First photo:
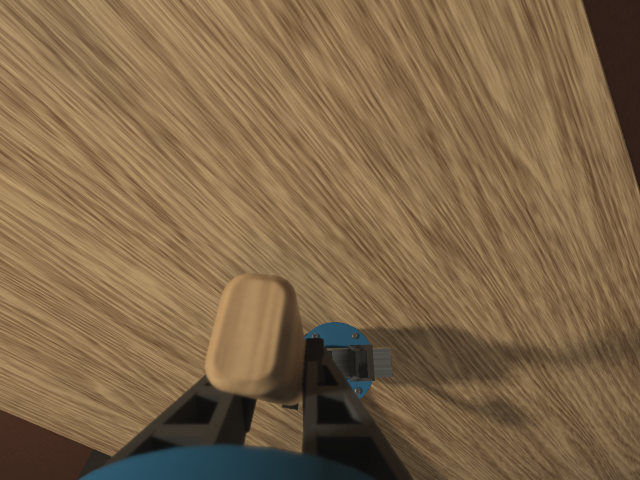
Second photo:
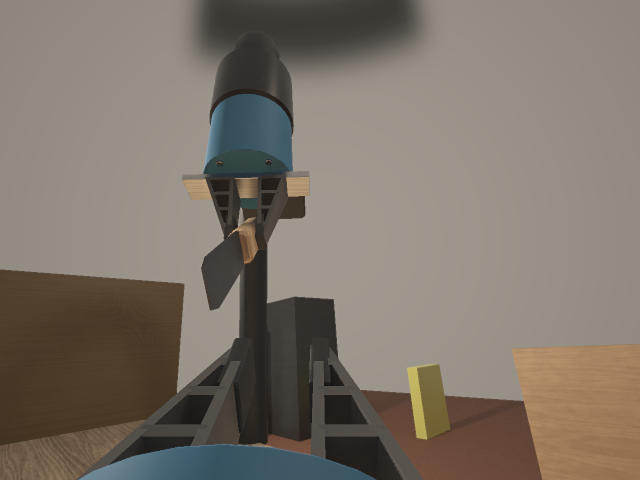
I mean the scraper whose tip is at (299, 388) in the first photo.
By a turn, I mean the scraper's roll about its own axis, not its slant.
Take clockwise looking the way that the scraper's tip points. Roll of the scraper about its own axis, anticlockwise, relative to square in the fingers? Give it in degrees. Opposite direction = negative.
-6
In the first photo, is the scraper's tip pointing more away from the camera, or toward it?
Away
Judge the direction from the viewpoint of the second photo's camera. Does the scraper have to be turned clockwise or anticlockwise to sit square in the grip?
Clockwise
